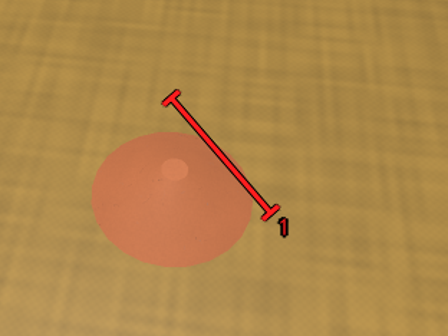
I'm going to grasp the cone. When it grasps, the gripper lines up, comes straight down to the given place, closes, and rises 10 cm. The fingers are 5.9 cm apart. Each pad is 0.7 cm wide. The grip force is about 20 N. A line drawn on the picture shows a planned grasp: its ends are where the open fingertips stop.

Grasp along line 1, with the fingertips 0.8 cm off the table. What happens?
The fingers miss it, and close on air.
